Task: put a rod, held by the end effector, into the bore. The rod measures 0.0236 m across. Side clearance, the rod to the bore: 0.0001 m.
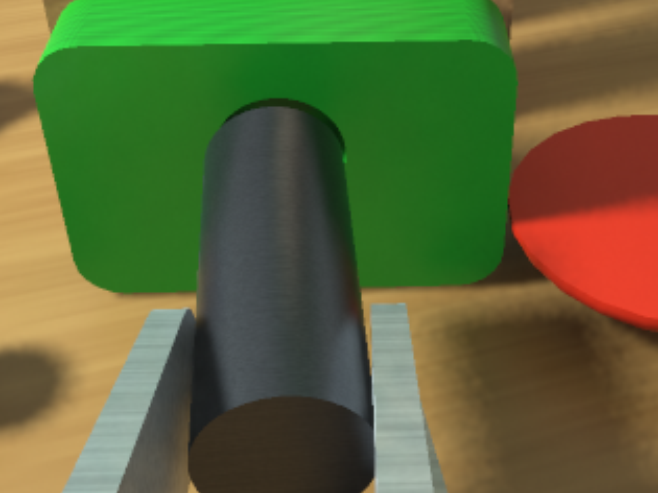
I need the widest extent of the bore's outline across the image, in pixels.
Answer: 132

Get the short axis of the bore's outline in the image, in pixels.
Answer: 106

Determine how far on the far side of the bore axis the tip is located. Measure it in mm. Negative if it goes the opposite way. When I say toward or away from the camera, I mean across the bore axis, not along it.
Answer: -6

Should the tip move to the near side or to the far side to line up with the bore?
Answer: far side

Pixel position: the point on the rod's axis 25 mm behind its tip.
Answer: [278, 261]

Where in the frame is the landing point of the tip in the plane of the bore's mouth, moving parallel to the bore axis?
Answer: [278, 126]

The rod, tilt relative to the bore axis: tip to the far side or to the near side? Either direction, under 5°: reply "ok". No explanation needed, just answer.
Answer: ok

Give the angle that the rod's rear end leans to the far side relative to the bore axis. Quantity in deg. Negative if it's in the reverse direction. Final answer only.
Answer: -1

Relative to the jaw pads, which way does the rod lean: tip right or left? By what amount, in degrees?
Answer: 4° left

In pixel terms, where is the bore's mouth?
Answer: [280, 153]

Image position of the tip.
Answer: [274, 165]

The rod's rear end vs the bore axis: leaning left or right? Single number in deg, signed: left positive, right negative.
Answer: -4

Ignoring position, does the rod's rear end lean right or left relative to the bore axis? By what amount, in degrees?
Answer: 4° right

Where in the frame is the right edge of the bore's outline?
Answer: [345, 159]

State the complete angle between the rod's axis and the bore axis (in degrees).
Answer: 4
